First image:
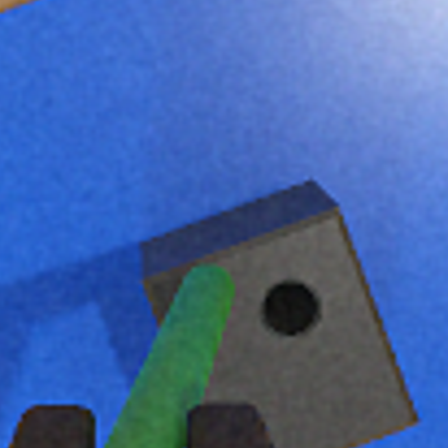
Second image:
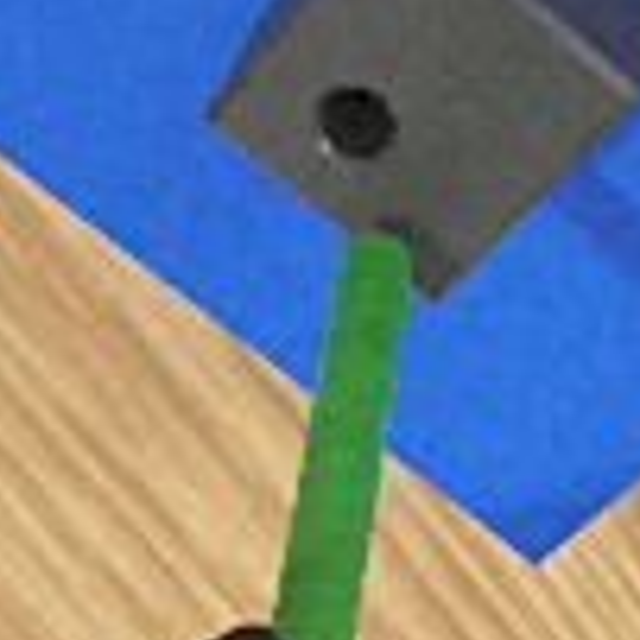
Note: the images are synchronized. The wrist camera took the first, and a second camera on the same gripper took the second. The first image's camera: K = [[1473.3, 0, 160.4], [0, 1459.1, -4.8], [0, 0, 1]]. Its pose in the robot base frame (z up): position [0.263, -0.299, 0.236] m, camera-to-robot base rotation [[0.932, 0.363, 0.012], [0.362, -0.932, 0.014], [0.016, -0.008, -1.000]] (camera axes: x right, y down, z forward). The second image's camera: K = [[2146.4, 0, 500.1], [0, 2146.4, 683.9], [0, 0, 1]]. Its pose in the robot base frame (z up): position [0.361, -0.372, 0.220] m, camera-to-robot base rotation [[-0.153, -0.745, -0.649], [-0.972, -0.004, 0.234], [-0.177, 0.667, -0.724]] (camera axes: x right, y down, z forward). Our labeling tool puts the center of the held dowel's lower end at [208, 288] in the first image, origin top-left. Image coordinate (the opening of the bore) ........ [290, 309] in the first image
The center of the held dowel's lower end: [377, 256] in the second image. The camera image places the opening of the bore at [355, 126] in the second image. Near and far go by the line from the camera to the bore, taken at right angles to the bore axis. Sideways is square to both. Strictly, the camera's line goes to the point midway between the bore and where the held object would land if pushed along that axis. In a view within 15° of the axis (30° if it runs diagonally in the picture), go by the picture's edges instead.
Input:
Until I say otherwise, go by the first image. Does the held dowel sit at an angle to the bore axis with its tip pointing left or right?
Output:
Right
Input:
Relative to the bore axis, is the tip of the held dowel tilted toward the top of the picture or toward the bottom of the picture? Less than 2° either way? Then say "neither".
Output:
Up
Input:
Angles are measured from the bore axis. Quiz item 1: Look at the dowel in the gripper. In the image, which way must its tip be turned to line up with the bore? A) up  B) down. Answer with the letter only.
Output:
B
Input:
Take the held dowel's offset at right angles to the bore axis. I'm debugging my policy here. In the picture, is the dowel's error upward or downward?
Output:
Upward
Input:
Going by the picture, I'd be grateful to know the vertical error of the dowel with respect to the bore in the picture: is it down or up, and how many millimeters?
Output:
Up, 3 mm
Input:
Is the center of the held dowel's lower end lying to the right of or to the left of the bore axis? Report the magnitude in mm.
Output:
Left, 9 mm
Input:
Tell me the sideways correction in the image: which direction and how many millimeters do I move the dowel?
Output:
Right, 9 mm
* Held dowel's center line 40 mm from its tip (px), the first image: [162, 406]
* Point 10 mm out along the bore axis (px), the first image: [301, 329]
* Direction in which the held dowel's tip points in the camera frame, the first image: [0.12, -0.04, 0.99]
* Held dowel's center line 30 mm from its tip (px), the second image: [330, 529]
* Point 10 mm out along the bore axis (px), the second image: [323, 193]
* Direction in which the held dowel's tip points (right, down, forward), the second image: [0.07, -0.75, 0.66]
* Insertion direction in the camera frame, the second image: [0.18, -0.67, 0.72]
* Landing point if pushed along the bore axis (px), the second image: [386, 236]
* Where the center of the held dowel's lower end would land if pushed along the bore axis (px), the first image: [207, 283]
